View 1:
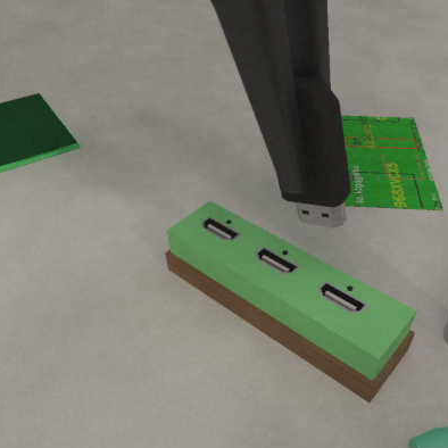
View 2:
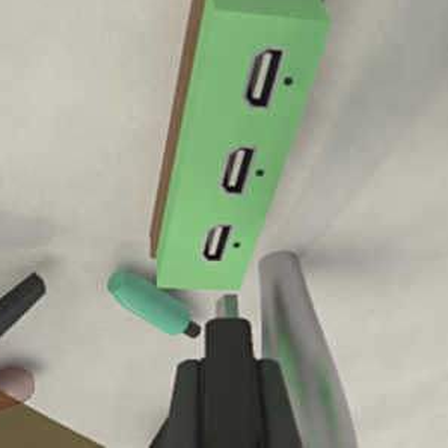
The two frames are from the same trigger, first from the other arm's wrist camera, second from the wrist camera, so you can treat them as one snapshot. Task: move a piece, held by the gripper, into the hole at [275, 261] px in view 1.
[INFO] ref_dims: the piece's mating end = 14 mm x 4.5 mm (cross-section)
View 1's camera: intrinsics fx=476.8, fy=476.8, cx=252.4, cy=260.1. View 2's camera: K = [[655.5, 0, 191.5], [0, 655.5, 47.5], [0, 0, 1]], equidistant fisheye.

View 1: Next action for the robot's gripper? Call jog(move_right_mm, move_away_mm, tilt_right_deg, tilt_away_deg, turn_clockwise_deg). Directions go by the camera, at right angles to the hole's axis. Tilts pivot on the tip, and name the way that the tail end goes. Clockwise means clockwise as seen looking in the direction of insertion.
jog(-13.2, 11.0, 14, -2, 9)
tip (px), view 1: x=321, y=221
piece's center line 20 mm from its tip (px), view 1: x=309, y=160
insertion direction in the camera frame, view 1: [0.01, 0.71, 0.70]
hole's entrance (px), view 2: x=236, y=171
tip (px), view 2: x=225, y=316
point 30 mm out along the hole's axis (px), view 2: x=252, y=278
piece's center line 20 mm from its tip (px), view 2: x=228, y=387
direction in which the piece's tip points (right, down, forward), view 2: [0.01, -0.36, 0.93]
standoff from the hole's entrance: 28.2 mm
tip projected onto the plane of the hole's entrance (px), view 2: x=215, y=219
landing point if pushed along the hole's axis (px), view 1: x=313, y=287
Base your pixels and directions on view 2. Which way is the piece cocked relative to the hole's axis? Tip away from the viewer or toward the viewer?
away
